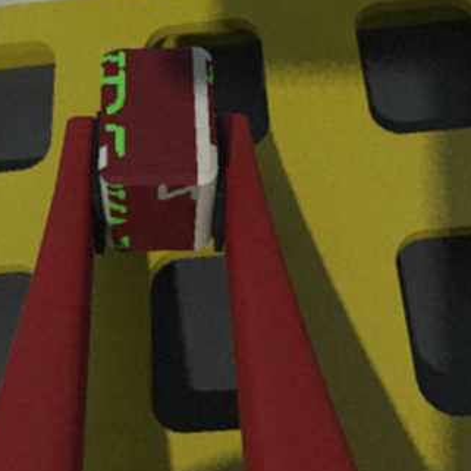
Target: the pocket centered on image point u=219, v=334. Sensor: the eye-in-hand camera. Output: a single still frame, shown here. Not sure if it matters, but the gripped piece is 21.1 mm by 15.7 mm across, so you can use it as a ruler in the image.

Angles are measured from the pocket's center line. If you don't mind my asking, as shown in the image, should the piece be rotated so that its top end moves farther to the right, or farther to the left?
Its top end should move 8° farther to the left.

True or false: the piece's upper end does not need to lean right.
true

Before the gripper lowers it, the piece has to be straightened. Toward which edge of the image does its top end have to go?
Left

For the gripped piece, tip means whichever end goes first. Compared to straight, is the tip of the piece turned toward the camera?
No

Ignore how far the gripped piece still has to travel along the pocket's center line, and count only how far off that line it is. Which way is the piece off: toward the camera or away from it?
Away from the camera, 22.4 mm.

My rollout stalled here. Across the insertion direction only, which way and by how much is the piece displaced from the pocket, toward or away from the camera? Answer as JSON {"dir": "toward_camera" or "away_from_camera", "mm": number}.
{"dir": "away_from_camera", "mm": 22.4}

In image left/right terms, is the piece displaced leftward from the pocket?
Yes
